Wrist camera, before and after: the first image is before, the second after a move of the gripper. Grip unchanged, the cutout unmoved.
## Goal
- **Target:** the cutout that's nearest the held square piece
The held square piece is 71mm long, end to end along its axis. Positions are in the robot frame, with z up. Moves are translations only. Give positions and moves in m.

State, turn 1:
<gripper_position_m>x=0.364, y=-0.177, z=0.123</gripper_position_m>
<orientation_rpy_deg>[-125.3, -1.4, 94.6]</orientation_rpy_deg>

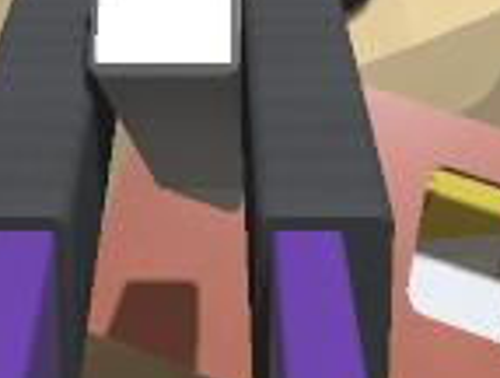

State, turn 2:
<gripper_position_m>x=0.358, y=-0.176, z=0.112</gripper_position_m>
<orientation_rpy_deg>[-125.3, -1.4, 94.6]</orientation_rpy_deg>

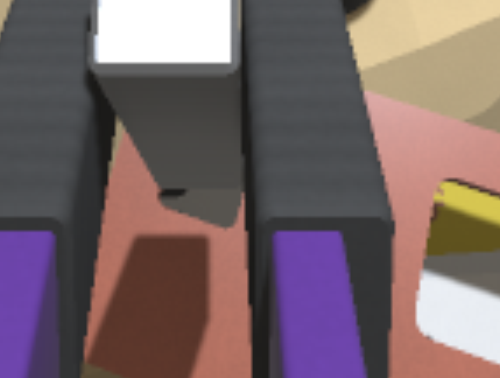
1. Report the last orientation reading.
[-125.3, -1.4, 94.6]
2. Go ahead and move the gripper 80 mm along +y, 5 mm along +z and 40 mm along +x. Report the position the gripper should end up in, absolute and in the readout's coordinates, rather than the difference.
x=0.398, y=-0.096, z=0.117
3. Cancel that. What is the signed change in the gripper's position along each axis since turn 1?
x=-0.006, y=0.001, z=-0.011
